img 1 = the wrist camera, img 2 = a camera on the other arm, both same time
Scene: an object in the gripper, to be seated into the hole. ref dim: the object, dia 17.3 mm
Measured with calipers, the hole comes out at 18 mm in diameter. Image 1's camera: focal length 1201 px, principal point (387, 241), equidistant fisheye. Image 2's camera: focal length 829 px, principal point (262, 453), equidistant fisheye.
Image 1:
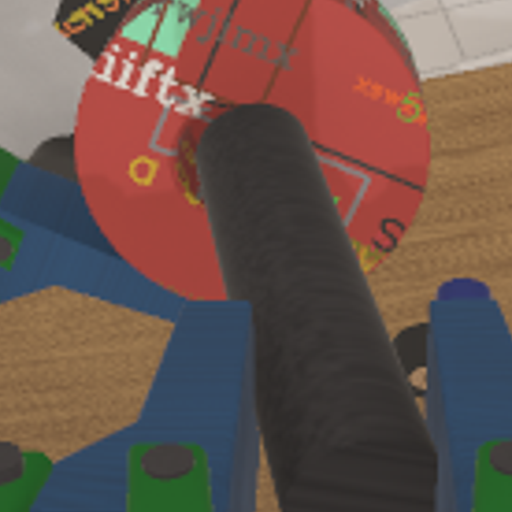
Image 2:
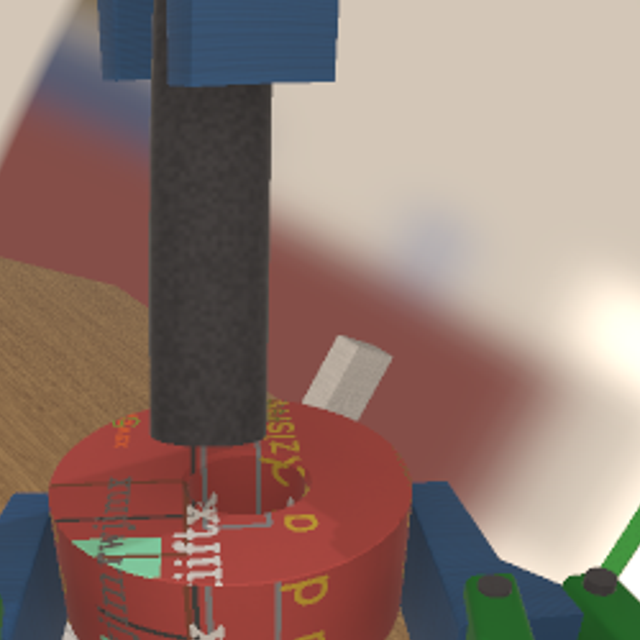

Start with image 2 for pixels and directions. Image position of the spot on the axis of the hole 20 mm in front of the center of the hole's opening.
(244, 356)
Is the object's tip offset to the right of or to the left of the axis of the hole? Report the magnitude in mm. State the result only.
5.5 mm left
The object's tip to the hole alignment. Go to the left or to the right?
Right
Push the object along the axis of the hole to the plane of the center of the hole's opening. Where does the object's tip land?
(210, 475)
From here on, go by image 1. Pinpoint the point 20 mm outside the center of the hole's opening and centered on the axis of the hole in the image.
(220, 217)
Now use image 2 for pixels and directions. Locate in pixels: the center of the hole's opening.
(246, 479)
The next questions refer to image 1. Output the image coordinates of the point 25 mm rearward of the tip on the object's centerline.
(282, 247)
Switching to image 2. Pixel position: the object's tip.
(208, 433)
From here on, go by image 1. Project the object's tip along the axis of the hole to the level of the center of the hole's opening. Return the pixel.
(256, 137)
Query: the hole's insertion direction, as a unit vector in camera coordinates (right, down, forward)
[-0.04, -0.44, 0.90]
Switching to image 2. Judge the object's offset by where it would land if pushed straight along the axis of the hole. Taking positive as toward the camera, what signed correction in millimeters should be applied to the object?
+1.7 mm
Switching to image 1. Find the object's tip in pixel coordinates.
(253, 154)
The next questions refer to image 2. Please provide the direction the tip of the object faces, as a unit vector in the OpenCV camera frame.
[-0.01, 0.97, 0.24]
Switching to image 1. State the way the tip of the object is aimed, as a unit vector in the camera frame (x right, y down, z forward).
[-0.25, -0.55, 0.80]
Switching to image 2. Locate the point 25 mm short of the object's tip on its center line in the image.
(209, 264)
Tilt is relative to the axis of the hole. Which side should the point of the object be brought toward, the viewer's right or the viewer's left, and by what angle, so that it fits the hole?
The viewer's right, 2°
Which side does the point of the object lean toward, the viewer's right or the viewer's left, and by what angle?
The viewer's left, 2°
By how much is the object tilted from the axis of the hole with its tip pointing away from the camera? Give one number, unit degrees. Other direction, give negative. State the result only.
-15
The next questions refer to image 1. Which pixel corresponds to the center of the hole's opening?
(231, 163)
